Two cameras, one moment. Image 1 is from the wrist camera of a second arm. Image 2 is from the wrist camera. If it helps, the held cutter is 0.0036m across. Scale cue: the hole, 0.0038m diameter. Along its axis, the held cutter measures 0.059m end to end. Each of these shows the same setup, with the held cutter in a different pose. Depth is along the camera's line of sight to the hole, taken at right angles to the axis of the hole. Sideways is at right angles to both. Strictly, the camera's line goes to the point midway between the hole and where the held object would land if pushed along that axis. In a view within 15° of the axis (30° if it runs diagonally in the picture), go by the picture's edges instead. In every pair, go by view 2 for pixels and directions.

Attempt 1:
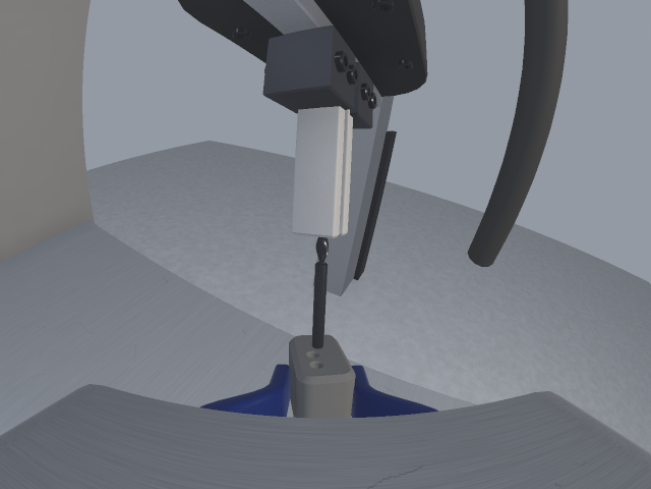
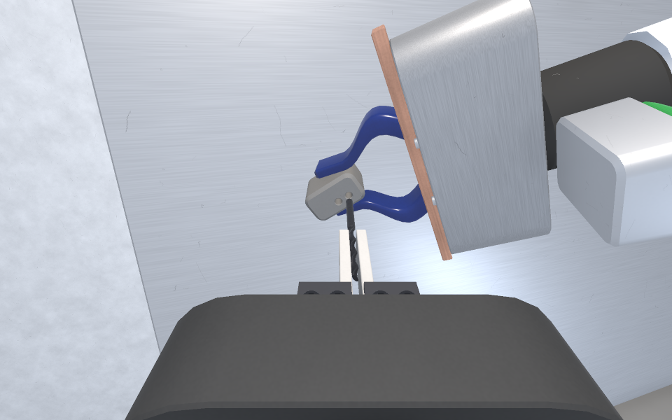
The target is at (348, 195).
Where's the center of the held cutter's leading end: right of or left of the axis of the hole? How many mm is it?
0 mm

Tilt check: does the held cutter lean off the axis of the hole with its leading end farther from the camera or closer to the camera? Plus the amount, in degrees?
0 degrees

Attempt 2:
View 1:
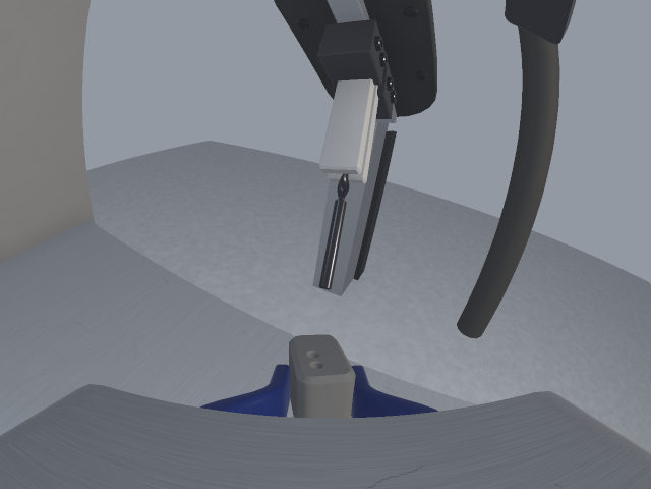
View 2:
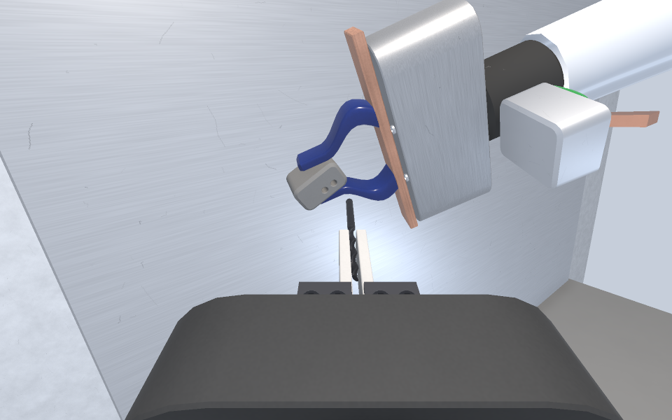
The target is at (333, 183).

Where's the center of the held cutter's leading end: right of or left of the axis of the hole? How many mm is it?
Right, 1 mm

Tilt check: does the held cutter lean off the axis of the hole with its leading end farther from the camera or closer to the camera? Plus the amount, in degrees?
Farther, 11 degrees

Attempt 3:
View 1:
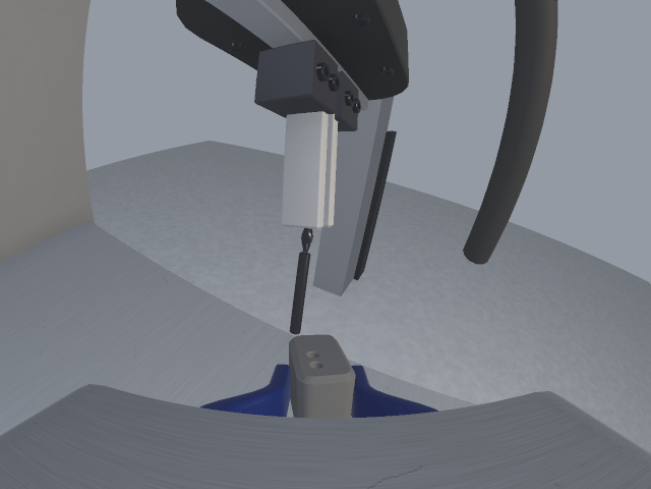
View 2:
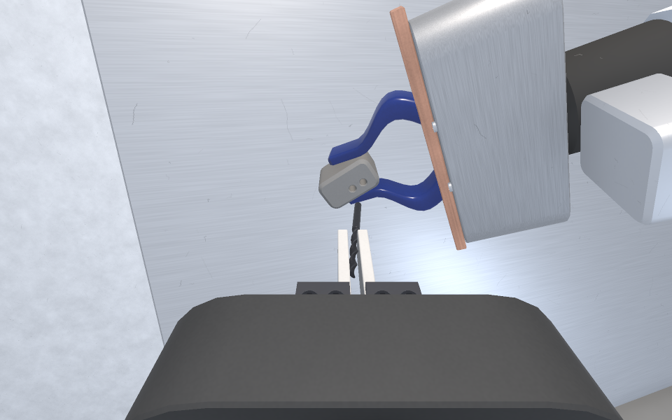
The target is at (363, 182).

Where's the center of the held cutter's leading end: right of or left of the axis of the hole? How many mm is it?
Left, 5 mm

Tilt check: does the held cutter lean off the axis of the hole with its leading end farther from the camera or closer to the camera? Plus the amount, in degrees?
Farther, 4 degrees
